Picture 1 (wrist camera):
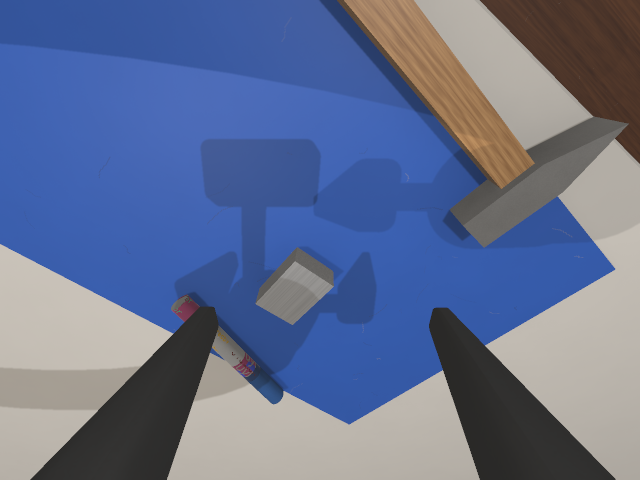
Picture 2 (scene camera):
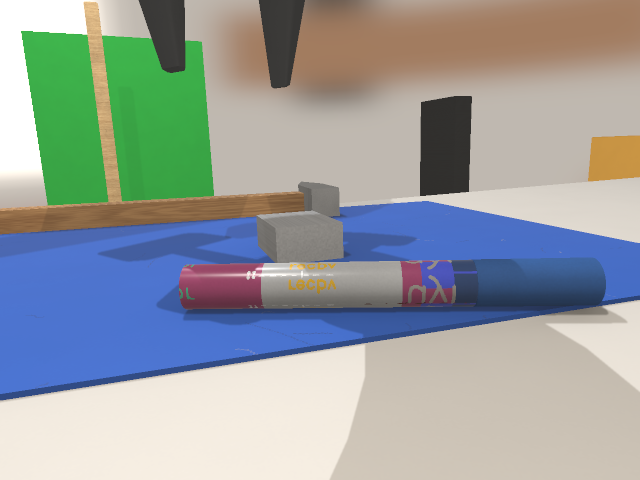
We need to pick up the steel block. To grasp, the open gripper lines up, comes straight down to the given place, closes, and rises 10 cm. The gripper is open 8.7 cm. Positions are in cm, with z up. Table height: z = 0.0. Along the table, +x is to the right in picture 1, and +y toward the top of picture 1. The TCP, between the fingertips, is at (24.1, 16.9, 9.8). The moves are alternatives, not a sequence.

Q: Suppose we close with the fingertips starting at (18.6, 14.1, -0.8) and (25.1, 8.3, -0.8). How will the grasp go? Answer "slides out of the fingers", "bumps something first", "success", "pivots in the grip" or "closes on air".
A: bumps something first

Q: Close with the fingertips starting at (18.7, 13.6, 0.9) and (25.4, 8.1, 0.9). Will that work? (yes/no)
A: yes

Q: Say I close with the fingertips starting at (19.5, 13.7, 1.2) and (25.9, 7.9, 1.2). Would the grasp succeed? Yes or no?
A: Yes

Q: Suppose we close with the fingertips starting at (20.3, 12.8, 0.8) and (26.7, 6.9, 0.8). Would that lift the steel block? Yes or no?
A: Yes

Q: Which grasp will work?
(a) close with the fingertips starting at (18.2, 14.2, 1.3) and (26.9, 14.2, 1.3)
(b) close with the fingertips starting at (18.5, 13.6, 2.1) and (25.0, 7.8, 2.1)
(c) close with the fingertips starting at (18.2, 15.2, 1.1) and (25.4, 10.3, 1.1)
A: (c)

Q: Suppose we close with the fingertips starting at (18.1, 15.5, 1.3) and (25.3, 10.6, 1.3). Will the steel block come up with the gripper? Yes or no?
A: Yes

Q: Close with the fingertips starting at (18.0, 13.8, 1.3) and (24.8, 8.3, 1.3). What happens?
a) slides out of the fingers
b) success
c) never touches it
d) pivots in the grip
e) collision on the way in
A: b
